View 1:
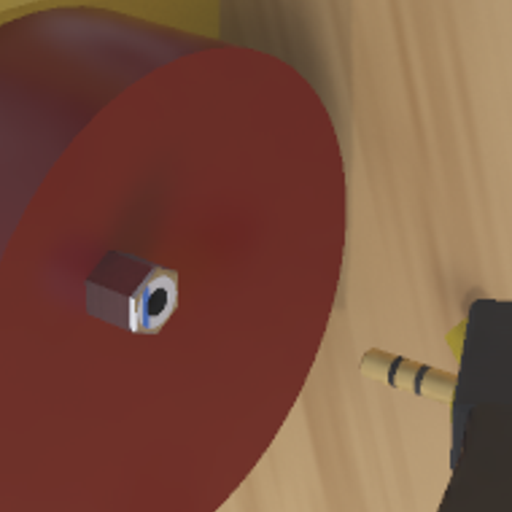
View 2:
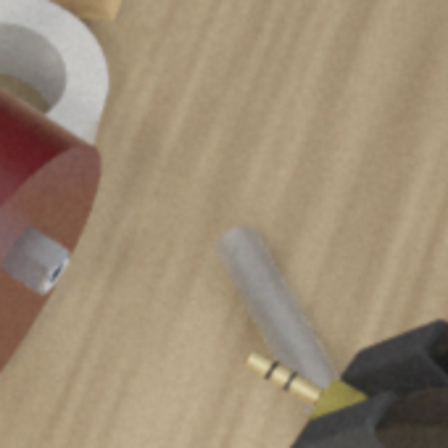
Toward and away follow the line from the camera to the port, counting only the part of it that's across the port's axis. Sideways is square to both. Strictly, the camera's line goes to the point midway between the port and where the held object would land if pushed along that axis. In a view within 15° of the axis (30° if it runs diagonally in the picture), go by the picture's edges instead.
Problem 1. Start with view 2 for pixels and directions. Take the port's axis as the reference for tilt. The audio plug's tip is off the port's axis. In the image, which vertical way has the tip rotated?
Down
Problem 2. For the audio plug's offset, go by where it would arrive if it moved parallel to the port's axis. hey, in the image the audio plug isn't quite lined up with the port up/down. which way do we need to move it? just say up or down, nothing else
down
